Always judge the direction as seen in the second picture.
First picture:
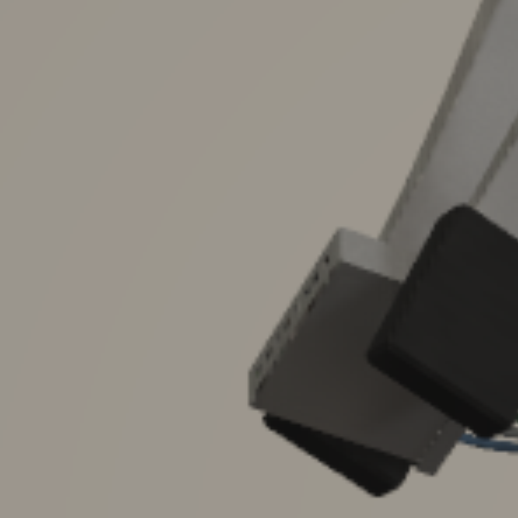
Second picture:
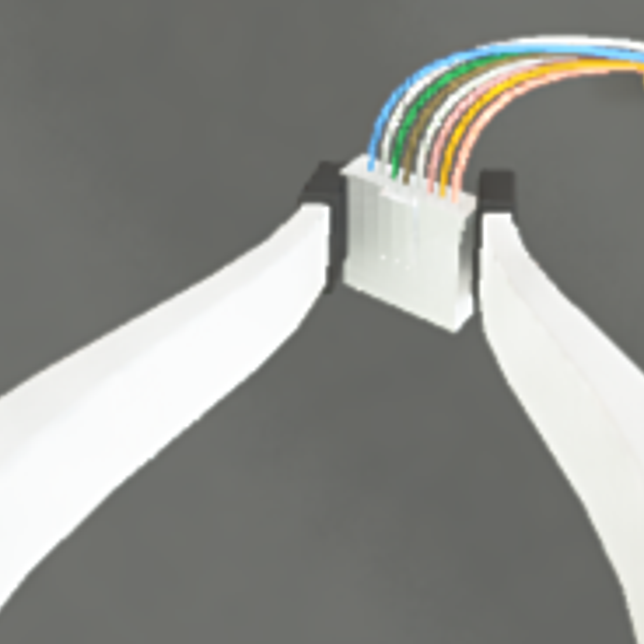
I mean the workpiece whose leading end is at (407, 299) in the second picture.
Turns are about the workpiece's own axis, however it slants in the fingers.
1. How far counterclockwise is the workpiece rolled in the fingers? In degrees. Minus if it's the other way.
-29

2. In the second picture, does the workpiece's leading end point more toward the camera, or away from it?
away

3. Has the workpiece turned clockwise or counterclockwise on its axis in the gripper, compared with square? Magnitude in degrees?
clockwise, 29 degrees
